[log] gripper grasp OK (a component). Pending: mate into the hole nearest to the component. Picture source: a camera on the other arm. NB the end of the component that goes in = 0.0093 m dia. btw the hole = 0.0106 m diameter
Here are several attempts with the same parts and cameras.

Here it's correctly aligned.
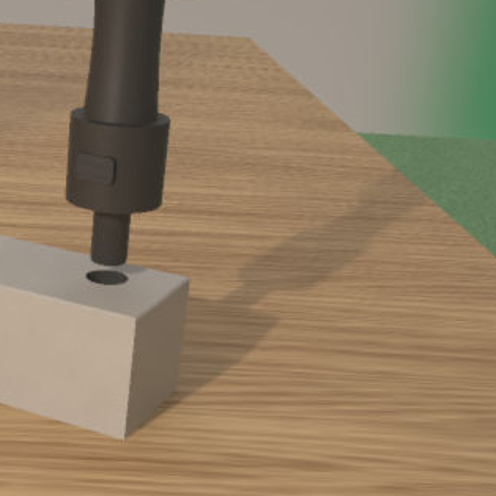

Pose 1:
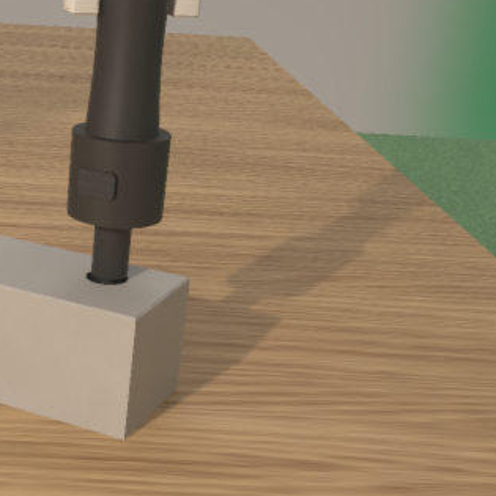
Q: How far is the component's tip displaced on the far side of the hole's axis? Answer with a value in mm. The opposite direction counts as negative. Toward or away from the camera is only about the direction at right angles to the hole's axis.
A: 0.3
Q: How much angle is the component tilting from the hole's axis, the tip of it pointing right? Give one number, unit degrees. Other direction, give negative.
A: 0
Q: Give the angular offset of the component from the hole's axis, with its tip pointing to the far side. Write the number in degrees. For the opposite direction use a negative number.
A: 0
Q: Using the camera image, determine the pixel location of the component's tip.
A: (109, 273)
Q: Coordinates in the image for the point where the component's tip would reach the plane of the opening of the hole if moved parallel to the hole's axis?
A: (108, 277)

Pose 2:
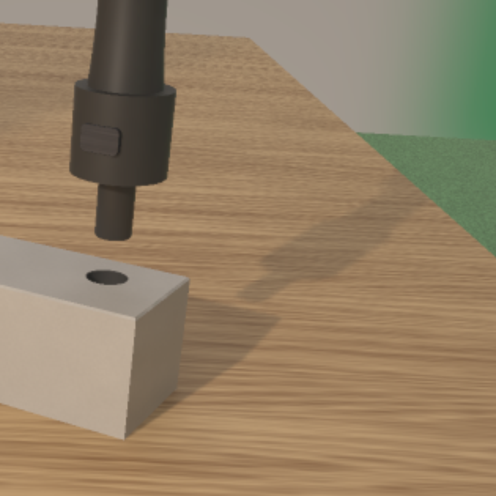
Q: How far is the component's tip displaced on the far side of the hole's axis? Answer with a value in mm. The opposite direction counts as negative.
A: -1.5
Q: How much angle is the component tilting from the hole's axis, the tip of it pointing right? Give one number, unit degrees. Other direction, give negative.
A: 0
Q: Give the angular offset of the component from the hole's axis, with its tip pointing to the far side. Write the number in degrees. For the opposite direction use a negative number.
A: 0
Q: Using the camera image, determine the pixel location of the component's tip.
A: (112, 235)
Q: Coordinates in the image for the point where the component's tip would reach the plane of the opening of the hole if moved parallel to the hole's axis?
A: (109, 279)

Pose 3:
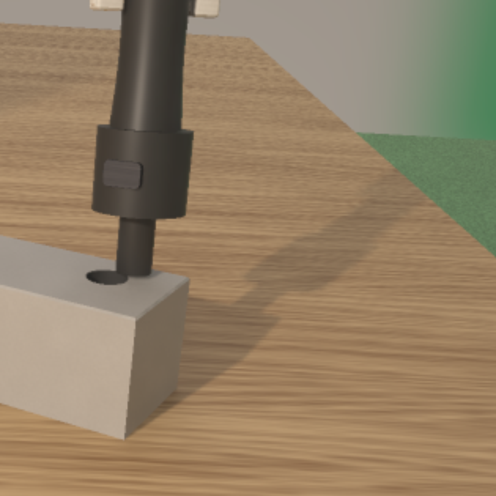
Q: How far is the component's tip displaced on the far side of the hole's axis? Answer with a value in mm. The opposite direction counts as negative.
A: 2.7
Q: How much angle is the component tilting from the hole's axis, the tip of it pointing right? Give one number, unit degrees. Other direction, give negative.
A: 1
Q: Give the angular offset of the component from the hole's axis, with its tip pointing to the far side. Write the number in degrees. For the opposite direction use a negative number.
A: -8
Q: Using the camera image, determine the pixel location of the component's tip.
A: (133, 272)
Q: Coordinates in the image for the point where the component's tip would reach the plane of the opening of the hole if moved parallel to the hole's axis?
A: (133, 275)

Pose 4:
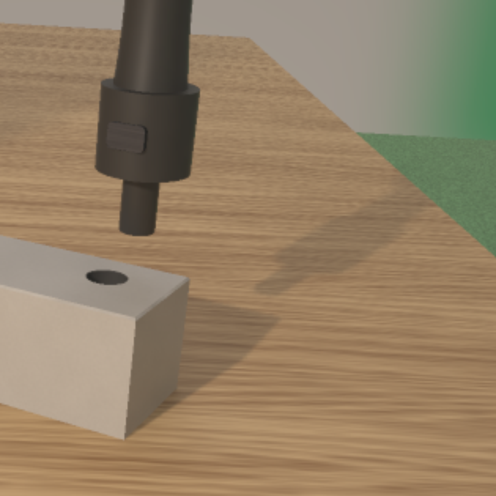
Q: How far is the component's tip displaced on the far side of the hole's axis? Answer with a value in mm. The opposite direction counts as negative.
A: 5.8
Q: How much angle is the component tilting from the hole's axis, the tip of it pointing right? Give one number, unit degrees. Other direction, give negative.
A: 0
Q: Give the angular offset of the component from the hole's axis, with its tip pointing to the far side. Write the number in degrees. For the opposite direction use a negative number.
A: 0
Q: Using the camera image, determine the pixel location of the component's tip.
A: (136, 230)
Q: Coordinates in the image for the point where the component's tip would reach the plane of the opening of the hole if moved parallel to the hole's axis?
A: (132, 271)

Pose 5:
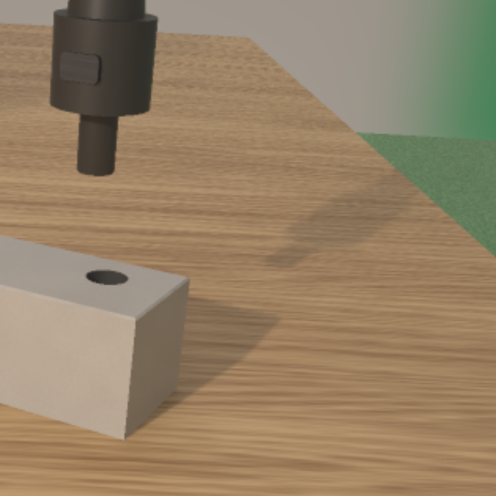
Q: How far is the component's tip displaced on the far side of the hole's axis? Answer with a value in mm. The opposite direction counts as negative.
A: 0.5
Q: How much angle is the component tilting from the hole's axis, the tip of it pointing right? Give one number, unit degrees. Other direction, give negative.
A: 0
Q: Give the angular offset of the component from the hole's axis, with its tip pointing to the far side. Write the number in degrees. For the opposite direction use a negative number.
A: 0
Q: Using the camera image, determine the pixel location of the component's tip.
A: (95, 171)
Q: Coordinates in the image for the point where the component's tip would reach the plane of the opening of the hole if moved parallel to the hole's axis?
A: (87, 275)

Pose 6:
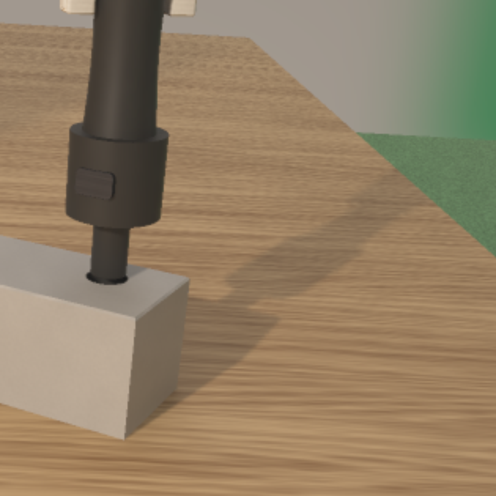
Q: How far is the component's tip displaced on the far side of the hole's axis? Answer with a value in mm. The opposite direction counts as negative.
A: 0.5
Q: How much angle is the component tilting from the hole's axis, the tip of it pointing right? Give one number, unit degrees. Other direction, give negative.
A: 0
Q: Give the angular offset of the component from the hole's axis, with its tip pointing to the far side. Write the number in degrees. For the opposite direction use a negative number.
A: 0
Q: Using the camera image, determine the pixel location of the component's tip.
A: (108, 273)
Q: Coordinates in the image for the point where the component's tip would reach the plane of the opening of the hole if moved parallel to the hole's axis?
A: (107, 276)

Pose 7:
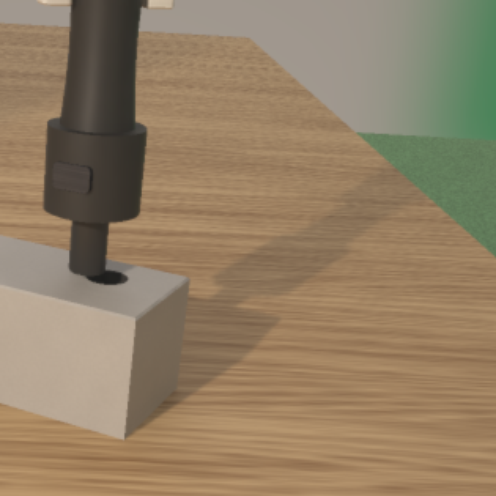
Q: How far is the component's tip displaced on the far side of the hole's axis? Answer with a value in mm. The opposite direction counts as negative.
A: -2.5
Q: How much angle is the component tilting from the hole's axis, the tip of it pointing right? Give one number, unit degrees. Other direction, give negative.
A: 0
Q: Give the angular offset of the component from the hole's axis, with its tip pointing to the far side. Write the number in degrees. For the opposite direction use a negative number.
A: -1
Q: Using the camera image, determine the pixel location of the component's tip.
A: (86, 270)
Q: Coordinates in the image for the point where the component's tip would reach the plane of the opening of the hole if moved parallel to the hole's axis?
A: (86, 279)
